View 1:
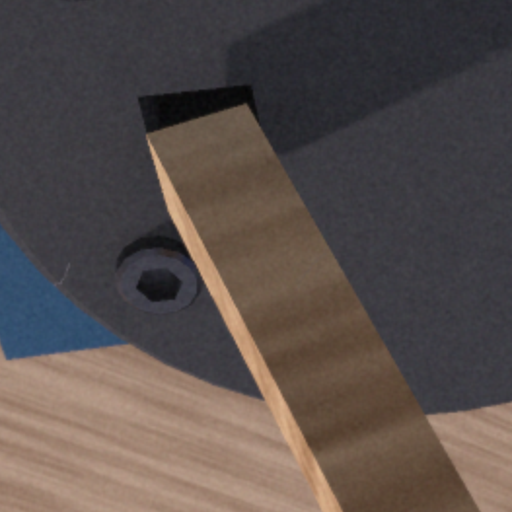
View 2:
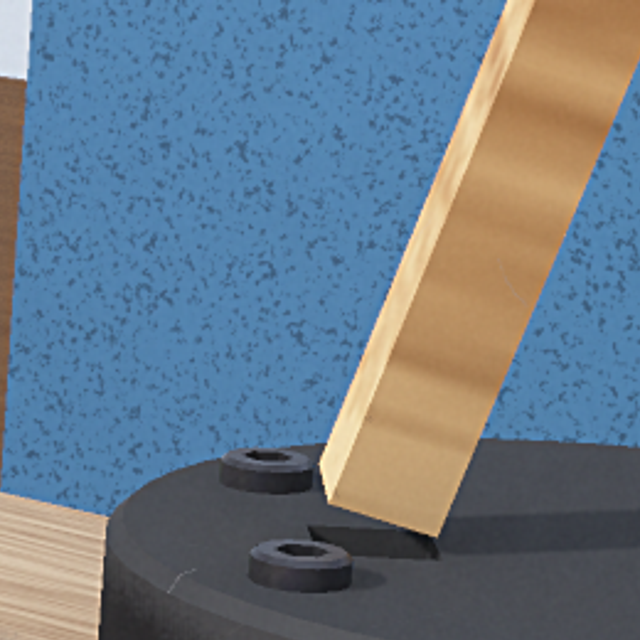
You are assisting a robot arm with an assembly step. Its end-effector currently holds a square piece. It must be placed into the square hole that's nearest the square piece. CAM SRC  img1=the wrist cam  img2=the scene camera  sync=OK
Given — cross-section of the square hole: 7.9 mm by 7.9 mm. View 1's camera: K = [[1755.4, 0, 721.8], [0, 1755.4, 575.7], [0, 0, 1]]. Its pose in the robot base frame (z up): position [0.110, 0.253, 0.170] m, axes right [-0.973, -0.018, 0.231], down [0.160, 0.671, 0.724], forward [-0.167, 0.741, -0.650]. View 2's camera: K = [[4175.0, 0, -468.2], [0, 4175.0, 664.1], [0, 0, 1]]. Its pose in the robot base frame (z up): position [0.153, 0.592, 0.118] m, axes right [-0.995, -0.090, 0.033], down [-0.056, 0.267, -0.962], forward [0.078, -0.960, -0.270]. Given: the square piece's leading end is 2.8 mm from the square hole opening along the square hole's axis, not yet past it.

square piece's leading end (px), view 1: (207, 158)
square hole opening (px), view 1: (205, 138)
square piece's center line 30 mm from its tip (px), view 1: (366, 452)
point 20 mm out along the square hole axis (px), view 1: (217, 310)
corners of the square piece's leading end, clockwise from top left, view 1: (145, 134), (246, 103), (264, 181), (168, 211)
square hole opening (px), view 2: (373, 542)
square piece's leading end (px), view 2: (377, 500)
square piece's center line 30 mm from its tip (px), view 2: (556, 68)
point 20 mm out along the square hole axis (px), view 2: (401, 235)
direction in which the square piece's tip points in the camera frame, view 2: [-0.29, 0.87, 0.40]
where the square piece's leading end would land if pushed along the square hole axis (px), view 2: (373, 542)
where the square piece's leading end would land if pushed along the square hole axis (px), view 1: (205, 136)

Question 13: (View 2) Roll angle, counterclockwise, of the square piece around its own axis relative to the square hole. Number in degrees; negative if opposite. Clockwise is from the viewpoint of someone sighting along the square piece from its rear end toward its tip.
1

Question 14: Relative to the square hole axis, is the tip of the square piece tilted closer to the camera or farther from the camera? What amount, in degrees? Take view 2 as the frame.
farther, 6°

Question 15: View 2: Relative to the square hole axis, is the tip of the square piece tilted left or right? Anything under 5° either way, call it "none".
left

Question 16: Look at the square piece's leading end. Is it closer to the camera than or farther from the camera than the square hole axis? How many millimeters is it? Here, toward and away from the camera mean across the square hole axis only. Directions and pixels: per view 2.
farther, 0.1 mm

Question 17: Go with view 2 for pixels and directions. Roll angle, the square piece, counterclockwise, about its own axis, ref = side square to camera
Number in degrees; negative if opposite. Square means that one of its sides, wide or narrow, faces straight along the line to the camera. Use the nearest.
13

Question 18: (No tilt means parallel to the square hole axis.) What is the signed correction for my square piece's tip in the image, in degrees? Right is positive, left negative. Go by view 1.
16°

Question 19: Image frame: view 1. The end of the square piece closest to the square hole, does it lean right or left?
It leans left.

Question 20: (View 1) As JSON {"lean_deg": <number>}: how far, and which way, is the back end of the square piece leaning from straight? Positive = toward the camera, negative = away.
{"lean_deg": -6}

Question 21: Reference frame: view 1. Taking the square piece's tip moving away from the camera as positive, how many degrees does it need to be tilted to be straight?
6°
